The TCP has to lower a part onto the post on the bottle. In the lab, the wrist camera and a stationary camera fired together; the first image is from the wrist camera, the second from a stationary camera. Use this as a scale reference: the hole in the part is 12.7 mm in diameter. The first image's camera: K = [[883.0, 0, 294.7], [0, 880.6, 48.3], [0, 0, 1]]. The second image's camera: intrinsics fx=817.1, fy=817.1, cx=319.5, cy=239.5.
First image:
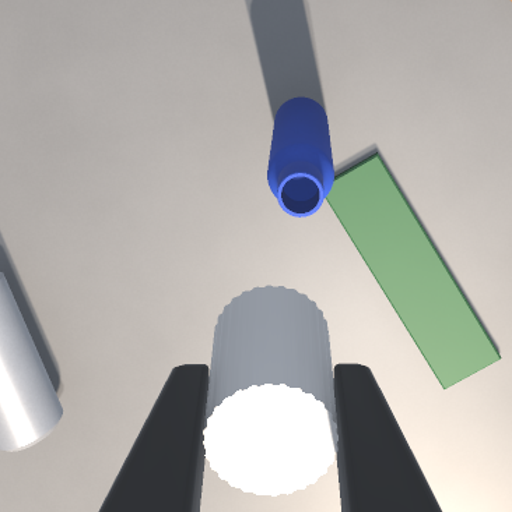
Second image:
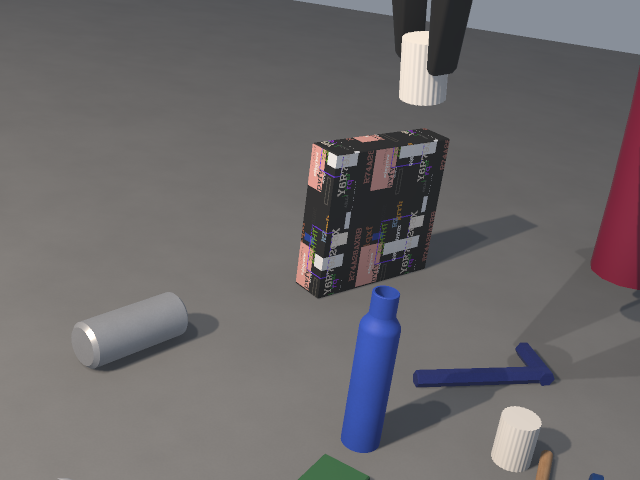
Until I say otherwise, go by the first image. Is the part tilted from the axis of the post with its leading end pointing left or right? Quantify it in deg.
left, 2 deg
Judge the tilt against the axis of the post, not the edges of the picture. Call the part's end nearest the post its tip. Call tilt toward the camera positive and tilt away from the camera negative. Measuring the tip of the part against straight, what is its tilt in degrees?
+8°
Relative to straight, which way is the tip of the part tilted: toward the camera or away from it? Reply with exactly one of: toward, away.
toward
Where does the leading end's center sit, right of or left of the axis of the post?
left
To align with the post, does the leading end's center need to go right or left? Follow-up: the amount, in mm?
right, 4.2 mm
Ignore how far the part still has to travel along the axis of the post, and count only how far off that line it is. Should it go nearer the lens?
No
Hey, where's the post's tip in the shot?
(300, 195)
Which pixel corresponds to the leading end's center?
(271, 335)
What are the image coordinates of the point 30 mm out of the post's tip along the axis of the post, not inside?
(300, 241)
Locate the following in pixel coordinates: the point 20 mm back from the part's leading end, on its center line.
(271, 430)
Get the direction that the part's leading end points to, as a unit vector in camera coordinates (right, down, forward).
[-0.02, -0.29, 0.96]
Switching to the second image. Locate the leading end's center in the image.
(422, 97)
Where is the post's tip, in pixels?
(386, 292)
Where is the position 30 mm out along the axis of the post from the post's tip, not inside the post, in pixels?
(398, 222)
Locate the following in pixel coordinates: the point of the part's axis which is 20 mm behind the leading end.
(426, 42)
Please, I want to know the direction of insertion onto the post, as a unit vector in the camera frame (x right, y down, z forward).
[-0.12, 0.90, 0.42]
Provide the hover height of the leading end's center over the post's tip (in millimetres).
77.6 mm
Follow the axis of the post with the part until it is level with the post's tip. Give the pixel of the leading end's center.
(388, 286)
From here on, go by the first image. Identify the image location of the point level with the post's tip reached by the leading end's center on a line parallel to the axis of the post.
(283, 180)
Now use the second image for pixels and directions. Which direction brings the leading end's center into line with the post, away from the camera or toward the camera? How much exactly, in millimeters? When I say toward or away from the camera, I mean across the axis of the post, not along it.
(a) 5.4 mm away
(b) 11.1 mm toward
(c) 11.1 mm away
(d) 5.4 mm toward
d
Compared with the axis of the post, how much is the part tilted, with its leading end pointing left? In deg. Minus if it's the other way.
-6
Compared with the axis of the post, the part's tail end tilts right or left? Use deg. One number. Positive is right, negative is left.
-6
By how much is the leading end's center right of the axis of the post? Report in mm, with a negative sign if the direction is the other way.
+0.6
